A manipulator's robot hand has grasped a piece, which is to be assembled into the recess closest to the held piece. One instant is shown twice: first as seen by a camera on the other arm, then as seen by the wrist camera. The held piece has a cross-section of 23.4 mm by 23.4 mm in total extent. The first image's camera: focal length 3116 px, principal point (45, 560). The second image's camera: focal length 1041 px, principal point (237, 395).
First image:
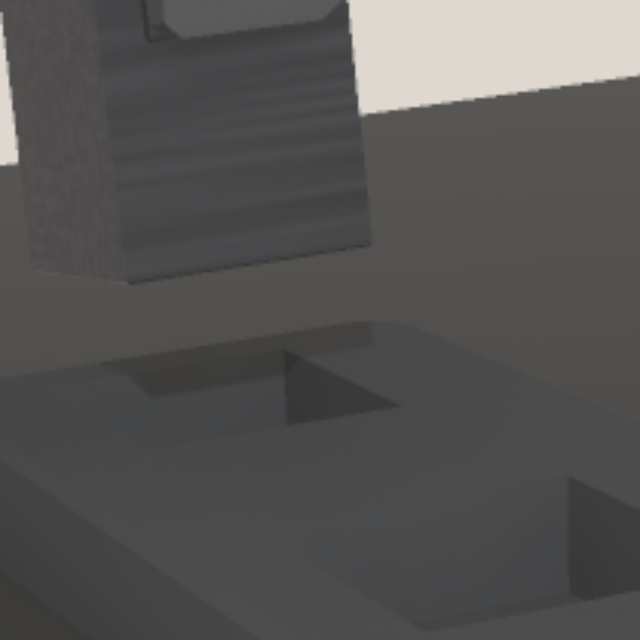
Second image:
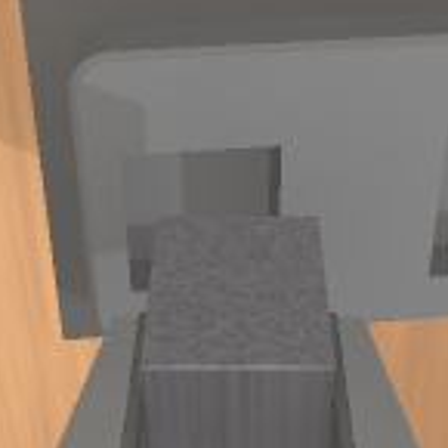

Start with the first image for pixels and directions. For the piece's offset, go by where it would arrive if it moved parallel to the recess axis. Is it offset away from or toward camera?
Toward

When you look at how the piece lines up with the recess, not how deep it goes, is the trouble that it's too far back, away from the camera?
No

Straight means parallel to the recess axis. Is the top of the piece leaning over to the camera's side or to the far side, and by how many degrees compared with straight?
To the far side, 7 degrees.

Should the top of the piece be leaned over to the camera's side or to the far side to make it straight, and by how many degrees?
To the camera's side, 7 degrees.

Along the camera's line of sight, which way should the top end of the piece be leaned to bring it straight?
Toward the camera

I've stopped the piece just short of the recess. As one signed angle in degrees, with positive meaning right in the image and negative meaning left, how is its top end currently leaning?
-4°

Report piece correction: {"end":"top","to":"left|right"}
{"end":"top","to":"right"}

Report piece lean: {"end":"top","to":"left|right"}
{"end":"top","to":"left"}

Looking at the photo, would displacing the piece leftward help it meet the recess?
No

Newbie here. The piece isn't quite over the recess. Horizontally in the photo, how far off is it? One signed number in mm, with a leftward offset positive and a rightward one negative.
+1 mm
